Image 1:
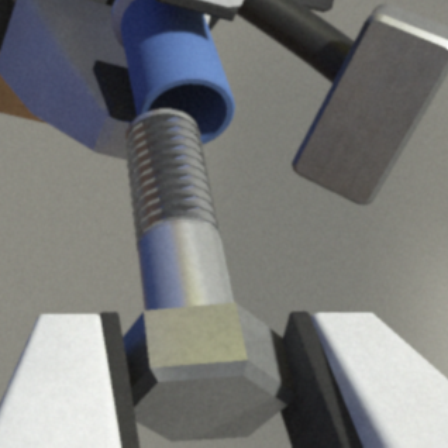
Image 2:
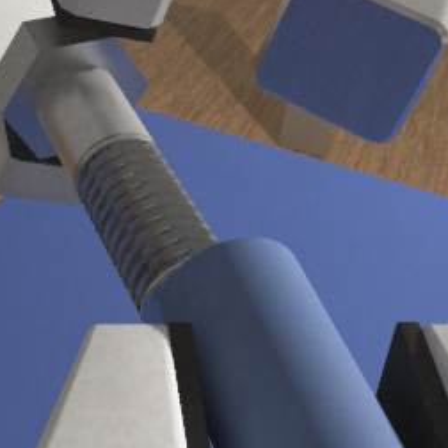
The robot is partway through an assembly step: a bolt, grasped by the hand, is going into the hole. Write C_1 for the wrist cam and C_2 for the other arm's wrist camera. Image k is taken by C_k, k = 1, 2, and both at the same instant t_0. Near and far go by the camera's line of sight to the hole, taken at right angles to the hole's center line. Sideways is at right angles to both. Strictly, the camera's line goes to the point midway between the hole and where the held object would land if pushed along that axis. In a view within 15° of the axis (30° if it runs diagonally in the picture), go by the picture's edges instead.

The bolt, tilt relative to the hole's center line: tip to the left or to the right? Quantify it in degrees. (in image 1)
3° right
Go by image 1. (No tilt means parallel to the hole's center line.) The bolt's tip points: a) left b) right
b
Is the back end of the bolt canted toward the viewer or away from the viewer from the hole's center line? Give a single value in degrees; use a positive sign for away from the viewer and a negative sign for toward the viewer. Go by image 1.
5
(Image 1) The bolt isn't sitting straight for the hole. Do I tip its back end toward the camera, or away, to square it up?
Toward
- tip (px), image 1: [161, 133]
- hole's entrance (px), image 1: [186, 114]
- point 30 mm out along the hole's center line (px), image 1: [225, 259]
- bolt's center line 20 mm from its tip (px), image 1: [177, 235]
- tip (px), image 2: [191, 298]
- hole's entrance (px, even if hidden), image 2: [228, 288]
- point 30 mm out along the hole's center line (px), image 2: [145, 116]
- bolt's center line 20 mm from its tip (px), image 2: [123, 180]
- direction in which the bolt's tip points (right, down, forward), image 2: [0.31, 0.54, -0.78]
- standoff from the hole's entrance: 2.3 mm
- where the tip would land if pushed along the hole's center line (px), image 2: [198, 315]
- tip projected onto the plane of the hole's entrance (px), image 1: [158, 123]
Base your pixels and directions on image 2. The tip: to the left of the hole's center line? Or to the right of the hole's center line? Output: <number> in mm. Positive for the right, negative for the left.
-4.1
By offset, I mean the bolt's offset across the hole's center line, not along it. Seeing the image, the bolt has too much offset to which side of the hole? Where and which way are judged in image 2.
The left
